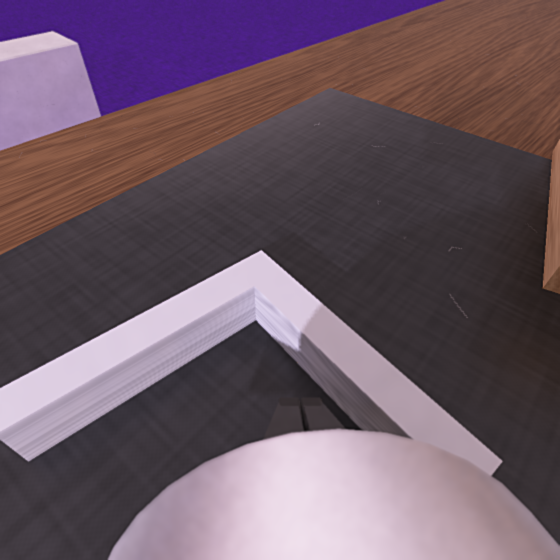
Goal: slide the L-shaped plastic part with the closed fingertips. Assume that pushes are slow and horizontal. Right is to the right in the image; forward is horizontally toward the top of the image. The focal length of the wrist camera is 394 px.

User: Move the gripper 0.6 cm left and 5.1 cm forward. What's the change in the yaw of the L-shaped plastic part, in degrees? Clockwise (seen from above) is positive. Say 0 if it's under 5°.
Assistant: -16

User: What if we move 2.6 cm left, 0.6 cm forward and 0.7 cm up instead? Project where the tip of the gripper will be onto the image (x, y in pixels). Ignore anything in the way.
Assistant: (228, 388)

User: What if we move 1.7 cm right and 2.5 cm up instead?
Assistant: (358, 379)

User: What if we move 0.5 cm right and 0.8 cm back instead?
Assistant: (313, 436)
